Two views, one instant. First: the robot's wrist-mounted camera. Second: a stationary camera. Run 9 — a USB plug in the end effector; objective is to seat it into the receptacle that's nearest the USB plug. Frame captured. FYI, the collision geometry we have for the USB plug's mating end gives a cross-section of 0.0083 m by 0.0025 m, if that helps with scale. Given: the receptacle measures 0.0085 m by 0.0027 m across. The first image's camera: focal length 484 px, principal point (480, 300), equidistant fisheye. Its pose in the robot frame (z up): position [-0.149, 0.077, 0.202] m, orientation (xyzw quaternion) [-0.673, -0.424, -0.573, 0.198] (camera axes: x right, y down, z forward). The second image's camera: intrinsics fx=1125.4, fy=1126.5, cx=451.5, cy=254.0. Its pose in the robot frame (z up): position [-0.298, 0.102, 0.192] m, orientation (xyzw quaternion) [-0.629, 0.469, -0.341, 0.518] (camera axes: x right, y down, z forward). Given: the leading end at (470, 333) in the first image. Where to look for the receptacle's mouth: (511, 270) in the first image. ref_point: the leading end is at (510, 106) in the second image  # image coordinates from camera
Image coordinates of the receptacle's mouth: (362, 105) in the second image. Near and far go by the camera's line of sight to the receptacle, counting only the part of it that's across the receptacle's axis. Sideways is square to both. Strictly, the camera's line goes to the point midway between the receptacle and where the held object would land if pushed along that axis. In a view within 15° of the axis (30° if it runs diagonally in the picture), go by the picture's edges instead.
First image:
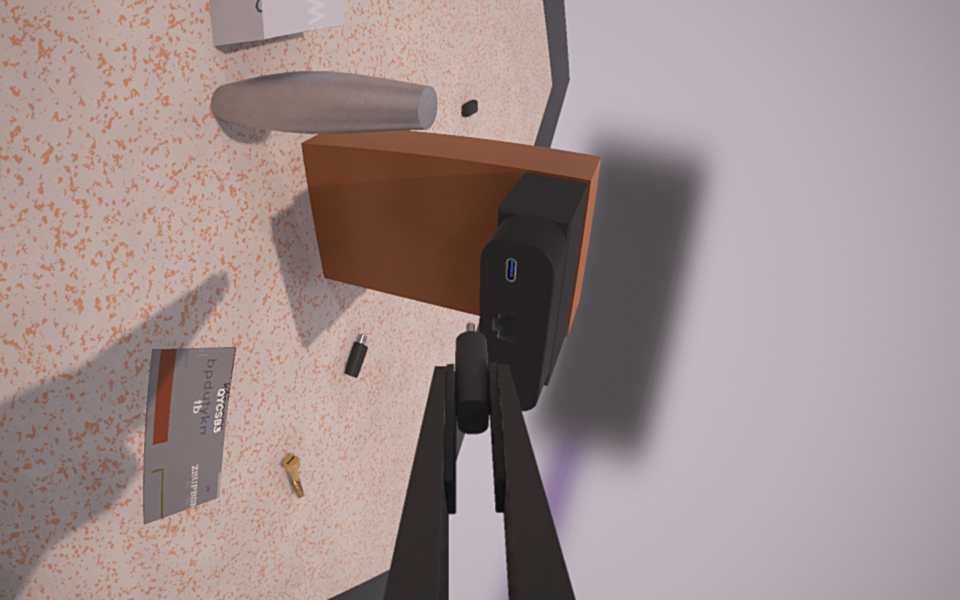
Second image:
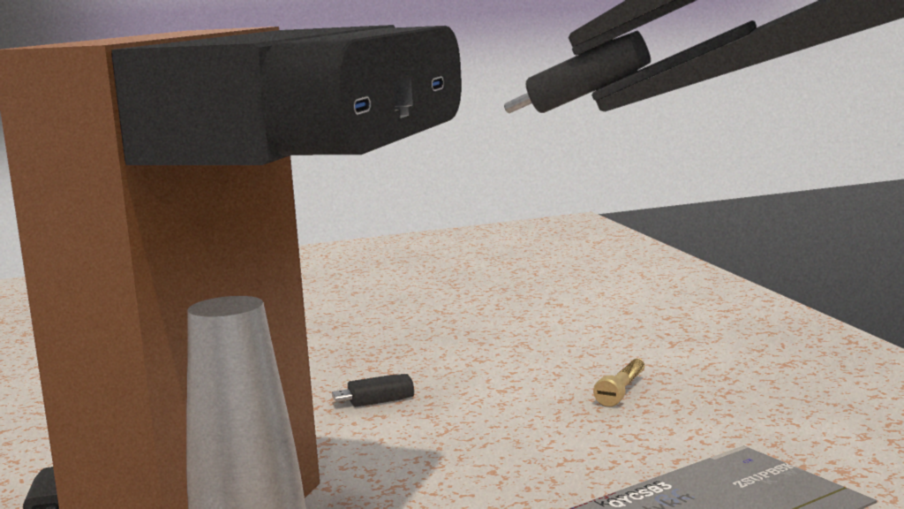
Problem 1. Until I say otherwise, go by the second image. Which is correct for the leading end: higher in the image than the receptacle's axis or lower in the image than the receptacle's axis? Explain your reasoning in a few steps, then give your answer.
Leading end at (510, 106), receptacle at (362, 105)
Gap along the axis ≈ 35.7 mm
Pushed straight in, it lands at (362, 109)
Its miss has a component of 4.4 px toward the bottom of the picture
Scale that way ≈ 4.37 px/mm
Offset = 4.4 / 4.37 = 1.0 mm
Answer: lower
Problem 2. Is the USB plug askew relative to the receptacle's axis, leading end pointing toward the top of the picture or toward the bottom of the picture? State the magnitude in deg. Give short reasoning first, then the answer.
Leading end at (510, 106)
30 mm back along its center line: (634, 51)
If it were straight, that would be at (646, 104)
The difference has a component of 53.1 px toward the top of the picture
At about 4.81 px/mm, that's 53.1 / 4.81 = 11.0 mm
Its back end leans asin(11.0 / 30) = 22° that way, so its leading end points toward the bottom of the picture
Answer: down, 22°
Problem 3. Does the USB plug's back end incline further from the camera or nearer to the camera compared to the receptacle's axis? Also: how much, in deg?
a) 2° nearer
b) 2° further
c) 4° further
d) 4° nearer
d
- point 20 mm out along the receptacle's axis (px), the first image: (491, 303)
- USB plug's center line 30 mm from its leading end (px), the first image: (472, 413)
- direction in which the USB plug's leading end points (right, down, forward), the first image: [-0.03, -0.58, 0.82]
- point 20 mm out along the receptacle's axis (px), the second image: (443, 103)
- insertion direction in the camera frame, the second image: [-0.94, -0.02, 0.33]
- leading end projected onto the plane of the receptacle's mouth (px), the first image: (508, 268)
